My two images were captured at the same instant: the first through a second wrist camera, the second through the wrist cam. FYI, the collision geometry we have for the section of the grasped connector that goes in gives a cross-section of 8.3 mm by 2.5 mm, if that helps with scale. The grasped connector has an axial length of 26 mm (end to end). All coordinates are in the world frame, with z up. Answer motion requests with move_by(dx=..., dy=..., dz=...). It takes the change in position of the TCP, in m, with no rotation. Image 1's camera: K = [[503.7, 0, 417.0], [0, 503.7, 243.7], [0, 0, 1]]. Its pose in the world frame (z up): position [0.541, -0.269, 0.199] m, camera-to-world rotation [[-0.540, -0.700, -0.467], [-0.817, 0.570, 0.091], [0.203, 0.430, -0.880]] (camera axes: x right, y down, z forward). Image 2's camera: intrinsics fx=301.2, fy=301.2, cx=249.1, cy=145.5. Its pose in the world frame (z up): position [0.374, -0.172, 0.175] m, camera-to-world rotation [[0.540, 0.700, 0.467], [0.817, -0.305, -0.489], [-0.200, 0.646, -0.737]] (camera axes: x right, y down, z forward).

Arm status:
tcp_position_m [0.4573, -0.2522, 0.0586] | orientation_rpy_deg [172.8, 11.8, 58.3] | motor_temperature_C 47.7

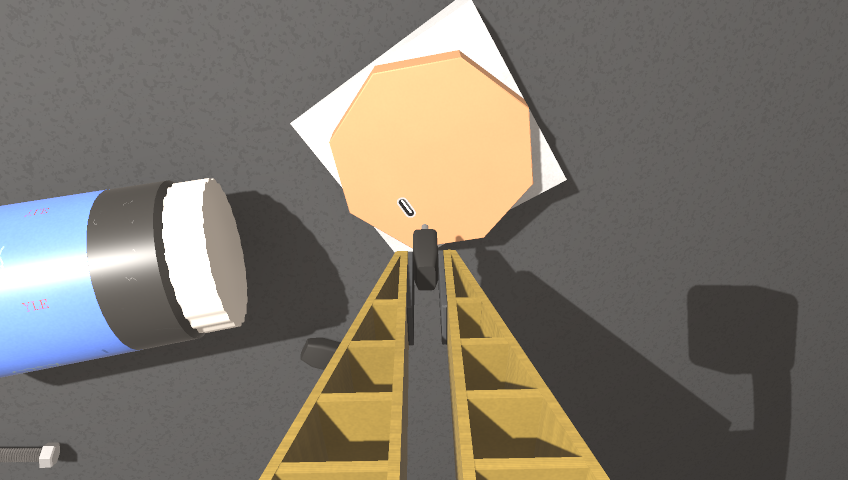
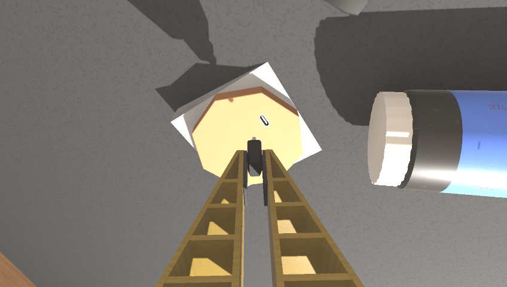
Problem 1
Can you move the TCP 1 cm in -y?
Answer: move_by(dx=0.0000, dy=-0.0100, dz=0.0000)
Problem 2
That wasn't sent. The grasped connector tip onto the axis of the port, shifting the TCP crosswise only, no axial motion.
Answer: move_by(dx=0.0019, dy=0.0070, dz=-0.0017)
